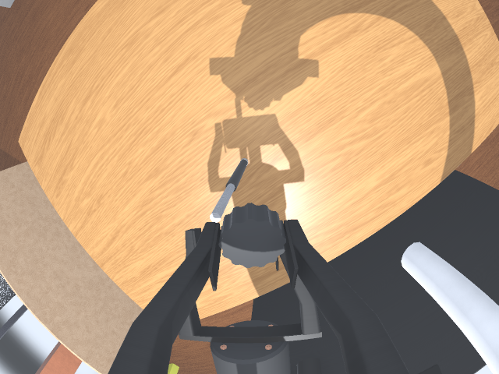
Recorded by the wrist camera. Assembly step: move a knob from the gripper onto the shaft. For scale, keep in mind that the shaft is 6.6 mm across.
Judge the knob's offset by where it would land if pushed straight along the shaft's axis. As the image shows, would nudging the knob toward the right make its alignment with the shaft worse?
Yes
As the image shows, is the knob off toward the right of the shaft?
Yes
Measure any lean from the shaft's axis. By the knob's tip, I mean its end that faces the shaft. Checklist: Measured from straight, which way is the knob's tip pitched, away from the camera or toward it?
The tip is pitched 7° toward the camera.
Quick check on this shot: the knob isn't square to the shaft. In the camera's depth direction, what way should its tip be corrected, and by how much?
Away from the camera, 7°
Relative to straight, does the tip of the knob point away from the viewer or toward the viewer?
toward
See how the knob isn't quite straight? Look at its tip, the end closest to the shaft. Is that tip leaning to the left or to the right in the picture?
Left
